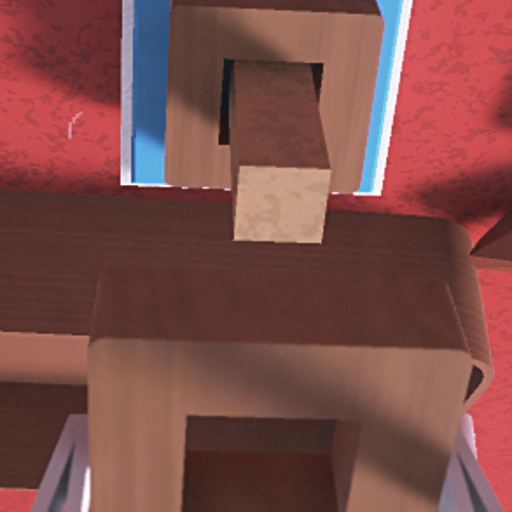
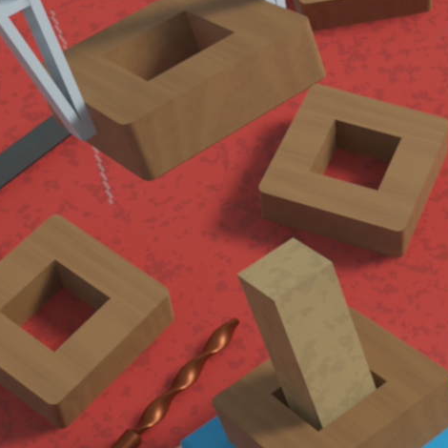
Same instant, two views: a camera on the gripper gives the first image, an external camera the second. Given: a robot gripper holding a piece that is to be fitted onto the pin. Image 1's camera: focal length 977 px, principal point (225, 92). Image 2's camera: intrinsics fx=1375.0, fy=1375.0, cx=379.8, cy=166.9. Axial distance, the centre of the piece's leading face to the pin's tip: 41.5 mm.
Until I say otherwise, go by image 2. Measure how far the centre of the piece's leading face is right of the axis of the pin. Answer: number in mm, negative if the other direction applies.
-5.4
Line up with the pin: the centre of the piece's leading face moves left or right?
right
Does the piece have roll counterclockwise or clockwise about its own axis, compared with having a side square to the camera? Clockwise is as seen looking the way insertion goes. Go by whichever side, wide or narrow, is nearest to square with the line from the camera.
counterclockwise
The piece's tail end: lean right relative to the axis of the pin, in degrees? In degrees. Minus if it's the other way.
0
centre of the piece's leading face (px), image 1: (262, 398)
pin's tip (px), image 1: (281, 205)
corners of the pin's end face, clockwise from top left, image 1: (239, 165), (331, 169), (321, 243), (233, 240)
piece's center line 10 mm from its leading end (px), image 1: (267, 468)
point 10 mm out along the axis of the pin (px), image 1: (285, 245)
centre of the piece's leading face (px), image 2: (188, 99)
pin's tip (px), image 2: (283, 268)
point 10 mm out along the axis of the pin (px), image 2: (268, 227)
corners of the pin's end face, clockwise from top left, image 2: (236, 274), (293, 237), (331, 262), (274, 300)
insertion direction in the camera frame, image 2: [0.25, 0.82, 0.52]
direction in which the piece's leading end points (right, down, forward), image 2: [0.25, 0.82, 0.52]
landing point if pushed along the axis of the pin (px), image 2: (257, 278)
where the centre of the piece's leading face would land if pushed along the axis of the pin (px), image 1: (249, 194)
